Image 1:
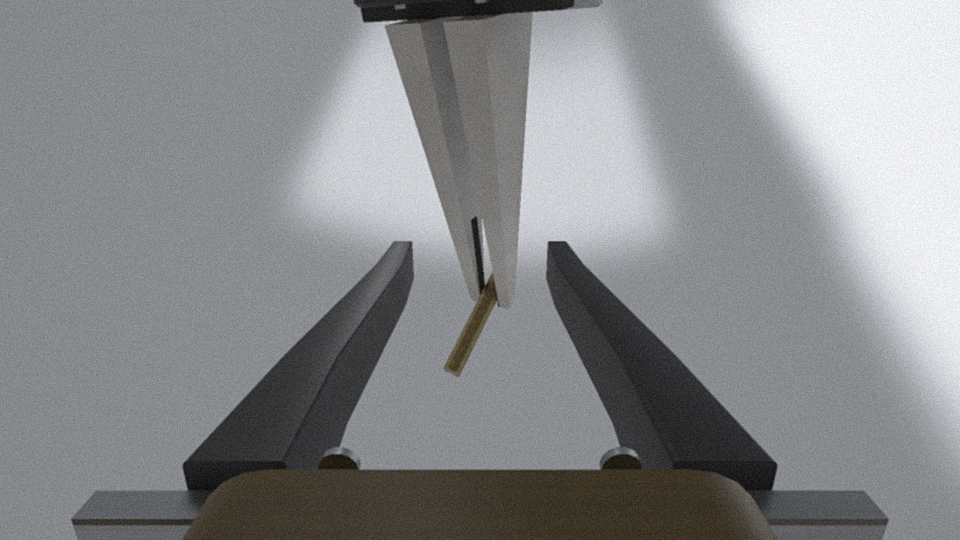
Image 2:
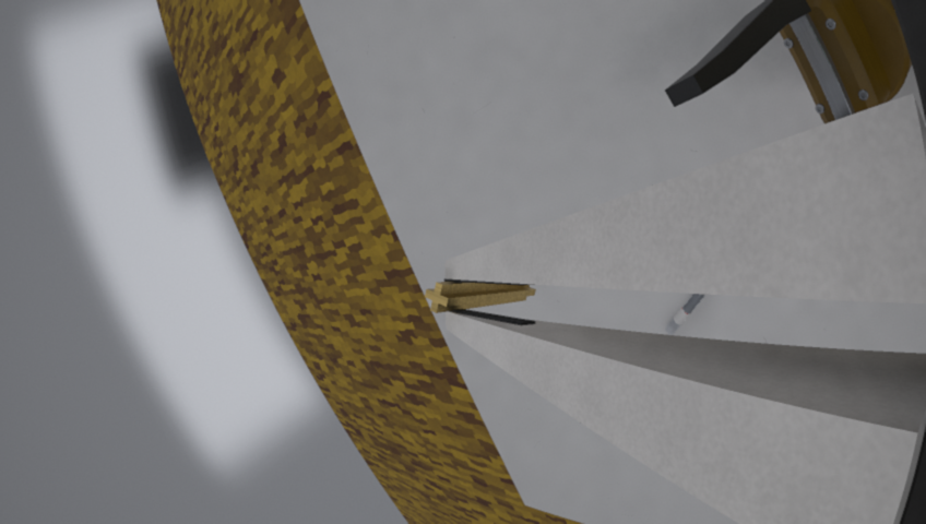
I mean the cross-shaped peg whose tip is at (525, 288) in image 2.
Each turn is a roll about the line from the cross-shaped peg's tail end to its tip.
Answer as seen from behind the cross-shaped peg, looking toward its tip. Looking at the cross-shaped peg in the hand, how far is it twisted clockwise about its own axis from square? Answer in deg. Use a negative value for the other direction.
17

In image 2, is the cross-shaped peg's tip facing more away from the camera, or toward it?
away

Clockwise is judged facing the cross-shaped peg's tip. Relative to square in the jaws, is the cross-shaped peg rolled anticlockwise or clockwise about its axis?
anticlockwise
